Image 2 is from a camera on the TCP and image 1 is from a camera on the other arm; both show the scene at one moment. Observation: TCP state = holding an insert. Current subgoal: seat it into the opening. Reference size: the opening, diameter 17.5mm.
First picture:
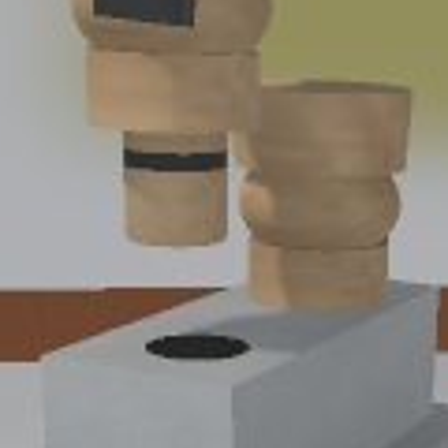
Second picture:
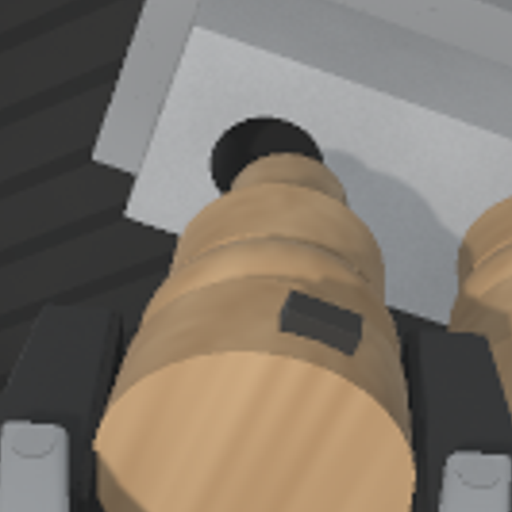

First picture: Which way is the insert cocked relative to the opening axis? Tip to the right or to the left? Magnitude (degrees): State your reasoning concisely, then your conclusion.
Tip at (177, 238)
30 mm back along its center line: (173, 50)
If it were straight, that would be at (174, 50)
The difference has a component of 0.8 px to the left
At about 6.38 px/mm, that's 0.8 / 6.38 = 0.1 mm
Its back end leans asin(0.1 / 30) = 0° that way
So: 0 degrees
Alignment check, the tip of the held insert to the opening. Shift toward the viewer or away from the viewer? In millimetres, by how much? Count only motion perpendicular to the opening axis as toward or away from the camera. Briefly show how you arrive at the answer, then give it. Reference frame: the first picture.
The first picture: tip at (177, 238), opening at (197, 347)
The second picture: tip at (288, 203), opening at (267, 167)
Let g be the gap along the axis, d the offset away from the first picture's camera, and s the offset to the right in the first picture
s ≈ -3.1 mm
In the first picture it looks 18.0 mm out along the axis: 0.97 g + 0.25 d = 18.0
In the second picture it looks 3.7 mm across the axis (right is positive): 0.95 d + 0.32 s = 3.7
Solving: g = 17.3 mm, d = 4.9 mm
So: Toward, 4.9 mm
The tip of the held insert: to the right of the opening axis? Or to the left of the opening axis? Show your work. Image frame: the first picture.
Tip at (177, 238), opening at (197, 347)
Gap along the axis ≈ 17.3 mm
Pushed straight in, it lands at (178, 339)
Its miss has a component of 18.8 px to the left
Scale that way ≈ 5.97 px/mm
Offset = 18.8 / 5.97 = 3.1 mm
So: Left
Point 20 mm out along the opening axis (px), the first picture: (196, 227)
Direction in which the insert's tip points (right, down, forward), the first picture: [-0.04, 0.94, 0.34]
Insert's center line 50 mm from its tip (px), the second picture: (259, 429)
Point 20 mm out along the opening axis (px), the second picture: (256, 236)
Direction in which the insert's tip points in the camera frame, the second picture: [0.06, -0.50, 0.86]
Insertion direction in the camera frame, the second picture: [0.06, -0.50, 0.86]
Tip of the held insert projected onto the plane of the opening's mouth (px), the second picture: (295, 145)
